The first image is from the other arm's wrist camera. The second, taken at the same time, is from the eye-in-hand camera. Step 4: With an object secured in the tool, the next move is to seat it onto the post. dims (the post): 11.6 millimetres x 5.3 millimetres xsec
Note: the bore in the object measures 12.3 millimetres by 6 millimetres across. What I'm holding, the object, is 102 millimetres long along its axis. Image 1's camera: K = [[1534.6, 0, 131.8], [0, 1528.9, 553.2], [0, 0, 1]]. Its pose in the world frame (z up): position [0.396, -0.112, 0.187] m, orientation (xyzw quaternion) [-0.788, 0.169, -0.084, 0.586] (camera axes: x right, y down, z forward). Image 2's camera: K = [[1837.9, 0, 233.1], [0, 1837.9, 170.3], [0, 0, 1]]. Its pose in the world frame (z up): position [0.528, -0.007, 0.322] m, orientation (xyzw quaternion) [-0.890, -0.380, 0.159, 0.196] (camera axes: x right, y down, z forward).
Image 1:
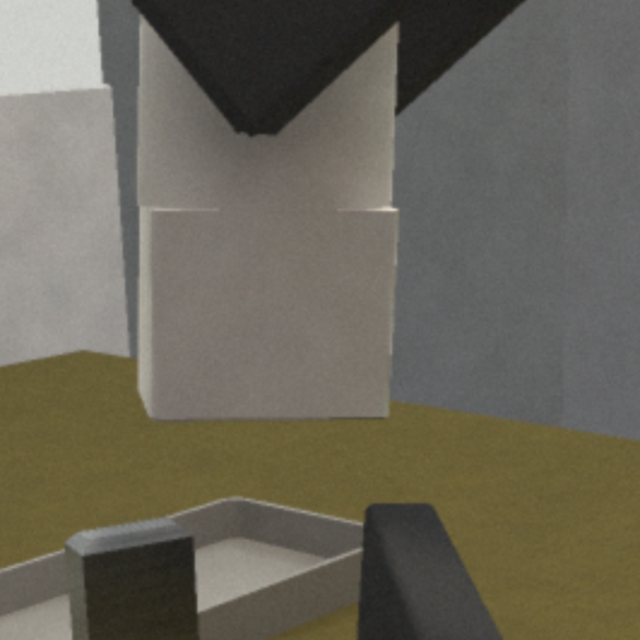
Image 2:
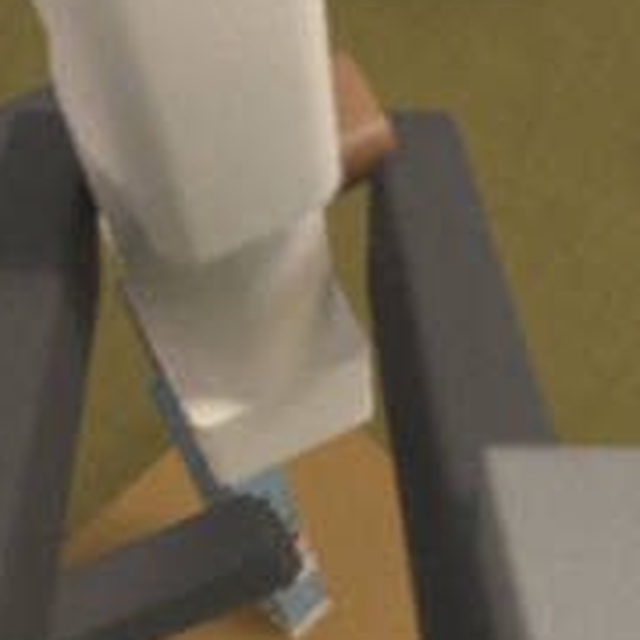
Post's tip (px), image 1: (127, 528)
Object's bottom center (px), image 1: (258, 404)
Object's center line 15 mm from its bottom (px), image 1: (262, 253)
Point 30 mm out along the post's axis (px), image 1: (106, 219)
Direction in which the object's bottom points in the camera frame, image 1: [0.00, 0.96, 0.28]
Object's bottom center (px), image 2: (249, 352)
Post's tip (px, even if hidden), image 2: (164, 301)
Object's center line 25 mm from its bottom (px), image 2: (224, 257)
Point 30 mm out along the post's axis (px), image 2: (110, 169)
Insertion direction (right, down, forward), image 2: [0.13, 0.47, 0.87]
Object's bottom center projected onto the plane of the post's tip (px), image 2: (261, 390)
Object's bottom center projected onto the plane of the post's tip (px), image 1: (262, 503)
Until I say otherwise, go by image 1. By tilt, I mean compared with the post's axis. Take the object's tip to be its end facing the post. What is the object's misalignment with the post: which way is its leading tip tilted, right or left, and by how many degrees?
Left, 4 degrees
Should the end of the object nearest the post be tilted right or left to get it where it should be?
right
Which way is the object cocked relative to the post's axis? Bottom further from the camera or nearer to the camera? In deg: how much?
1 deg nearer
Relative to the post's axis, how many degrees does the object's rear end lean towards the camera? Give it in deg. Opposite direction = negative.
-1
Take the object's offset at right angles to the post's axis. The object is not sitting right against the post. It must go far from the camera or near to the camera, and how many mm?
Near to the camera, by 6 mm.
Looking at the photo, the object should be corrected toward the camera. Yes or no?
Yes
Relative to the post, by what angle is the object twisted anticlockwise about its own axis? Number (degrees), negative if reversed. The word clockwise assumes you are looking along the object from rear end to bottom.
-18
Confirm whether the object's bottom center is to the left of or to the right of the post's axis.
Right
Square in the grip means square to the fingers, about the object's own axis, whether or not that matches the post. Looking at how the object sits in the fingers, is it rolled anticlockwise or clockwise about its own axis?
Anticlockwise
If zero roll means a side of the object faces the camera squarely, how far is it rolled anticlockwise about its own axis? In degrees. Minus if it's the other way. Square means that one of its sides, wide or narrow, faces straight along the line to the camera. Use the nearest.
9
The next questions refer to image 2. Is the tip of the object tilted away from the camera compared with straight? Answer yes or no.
yes
